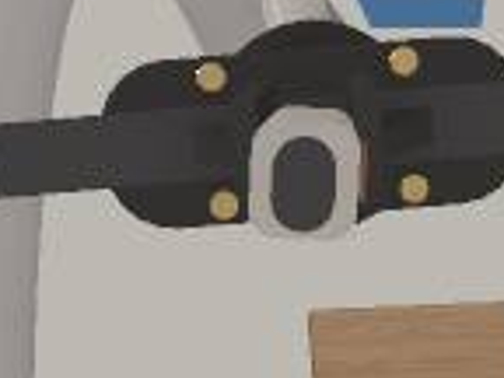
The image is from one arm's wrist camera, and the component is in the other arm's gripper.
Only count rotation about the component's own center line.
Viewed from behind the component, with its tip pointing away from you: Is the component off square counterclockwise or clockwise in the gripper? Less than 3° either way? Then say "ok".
counterclockwise
